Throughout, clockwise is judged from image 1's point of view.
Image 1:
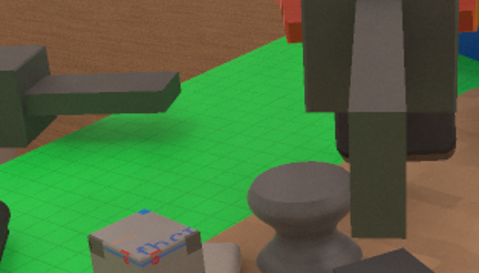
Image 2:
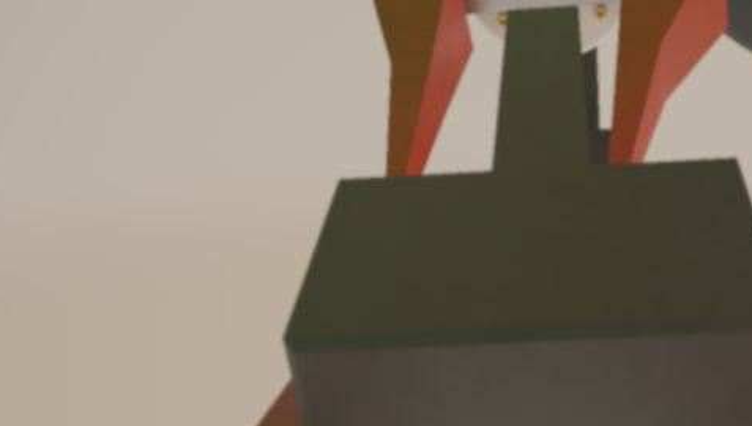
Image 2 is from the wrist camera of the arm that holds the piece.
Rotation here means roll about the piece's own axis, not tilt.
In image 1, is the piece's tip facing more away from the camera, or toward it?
toward

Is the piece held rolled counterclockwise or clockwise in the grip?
clockwise
